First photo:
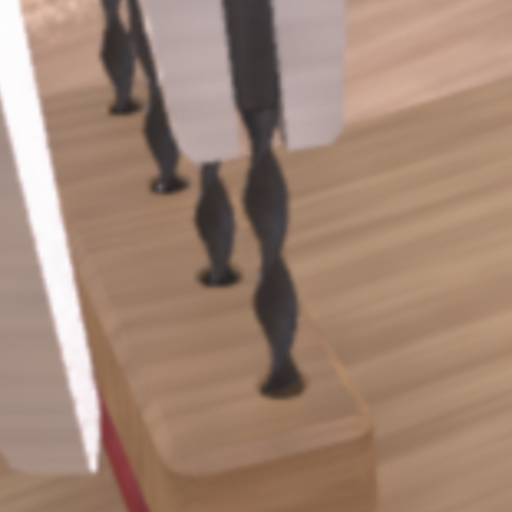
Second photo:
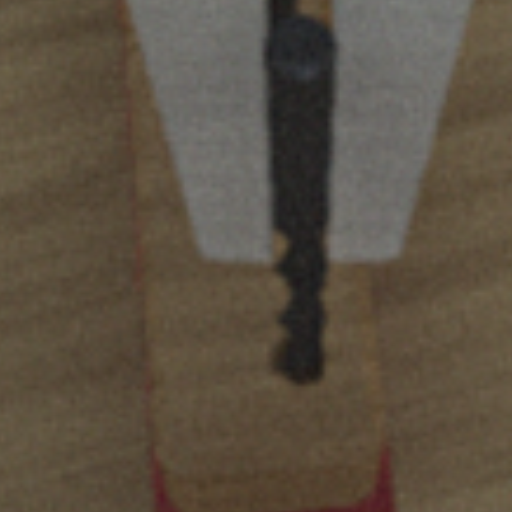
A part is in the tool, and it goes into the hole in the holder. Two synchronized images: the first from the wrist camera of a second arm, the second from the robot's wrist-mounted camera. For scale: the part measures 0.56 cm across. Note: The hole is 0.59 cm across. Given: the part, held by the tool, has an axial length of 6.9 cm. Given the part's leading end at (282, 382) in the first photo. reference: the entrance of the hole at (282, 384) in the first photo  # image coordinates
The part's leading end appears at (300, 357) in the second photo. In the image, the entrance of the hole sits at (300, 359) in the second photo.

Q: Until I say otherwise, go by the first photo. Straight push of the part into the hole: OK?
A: Yes. It's lined up and straight, so push it straight in.
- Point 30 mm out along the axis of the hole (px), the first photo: (262, 167)
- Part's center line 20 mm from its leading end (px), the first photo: (269, 242)
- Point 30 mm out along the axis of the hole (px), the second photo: (300, 252)
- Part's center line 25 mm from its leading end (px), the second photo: (300, 272)
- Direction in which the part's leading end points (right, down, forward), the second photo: [0.00, 0.37, 0.93]
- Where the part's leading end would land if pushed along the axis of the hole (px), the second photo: (300, 358)
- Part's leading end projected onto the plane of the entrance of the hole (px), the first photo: (282, 383)
